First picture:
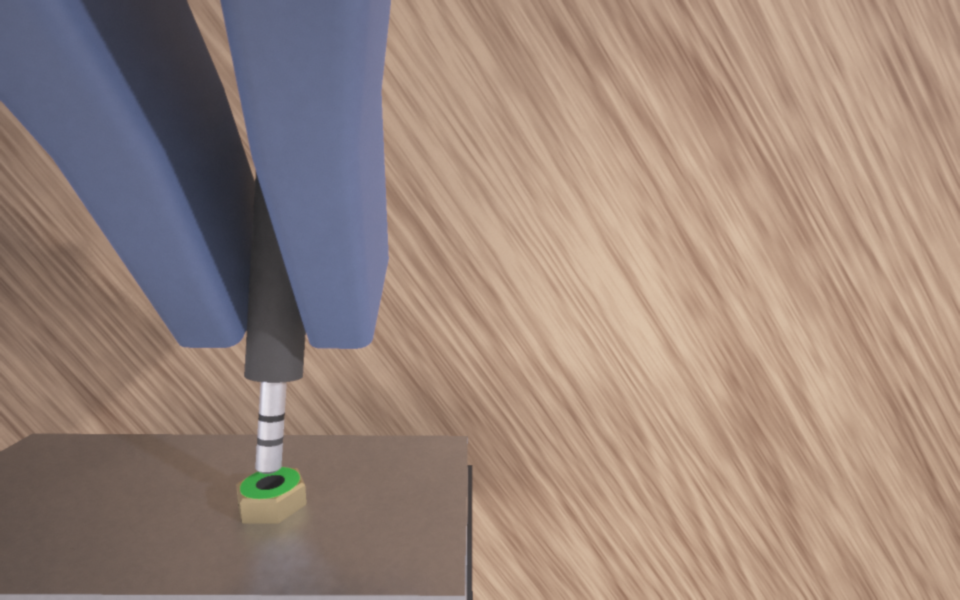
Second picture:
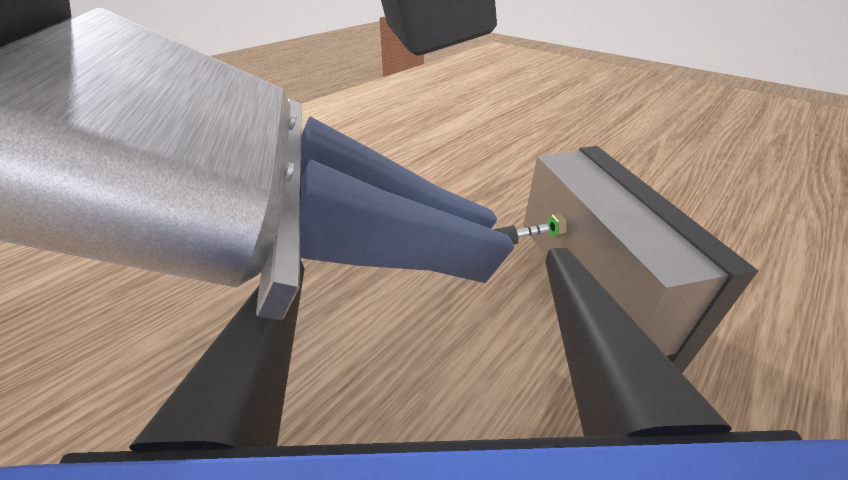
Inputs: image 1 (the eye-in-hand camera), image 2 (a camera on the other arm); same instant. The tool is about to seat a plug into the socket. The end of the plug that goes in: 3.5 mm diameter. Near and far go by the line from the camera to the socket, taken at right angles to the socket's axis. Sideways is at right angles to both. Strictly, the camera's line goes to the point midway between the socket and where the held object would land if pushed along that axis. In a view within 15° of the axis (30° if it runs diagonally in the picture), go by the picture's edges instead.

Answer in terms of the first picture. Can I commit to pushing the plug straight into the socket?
Not yet. Tilt the plug's back end 7.7° left and 5.8° closer to the camera, pivoting on its tip. Then push it straight in.
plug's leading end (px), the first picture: (268, 470)
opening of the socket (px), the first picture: (270, 482)
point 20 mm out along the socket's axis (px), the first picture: (258, 352)
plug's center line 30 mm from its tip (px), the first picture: (280, 264)
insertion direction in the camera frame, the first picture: [-0.01, 0.98, 0.22]
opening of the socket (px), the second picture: (552, 226)
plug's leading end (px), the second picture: (548, 227)
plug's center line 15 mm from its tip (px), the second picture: (512, 234)
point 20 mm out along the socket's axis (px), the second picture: (507, 233)
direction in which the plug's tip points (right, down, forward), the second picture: [0.98, -0.21, 0.02]
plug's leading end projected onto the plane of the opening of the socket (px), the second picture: (552, 226)
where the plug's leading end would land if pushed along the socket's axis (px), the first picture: (269, 482)
